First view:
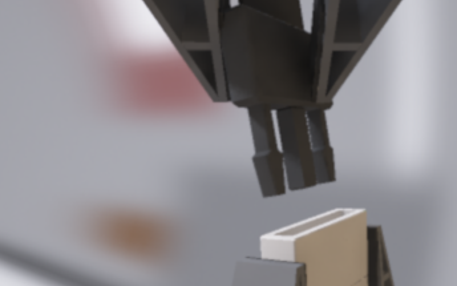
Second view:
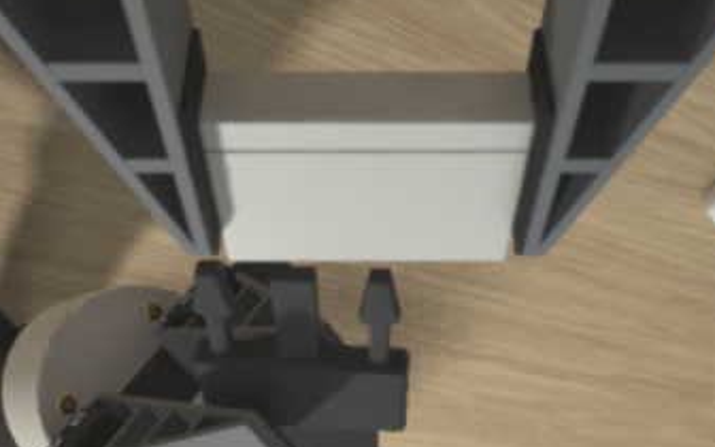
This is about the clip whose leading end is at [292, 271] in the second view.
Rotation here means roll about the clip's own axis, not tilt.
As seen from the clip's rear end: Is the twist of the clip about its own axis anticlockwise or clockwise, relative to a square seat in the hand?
Clockwise
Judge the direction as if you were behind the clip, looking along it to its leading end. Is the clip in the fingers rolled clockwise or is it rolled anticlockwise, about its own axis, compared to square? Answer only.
Clockwise
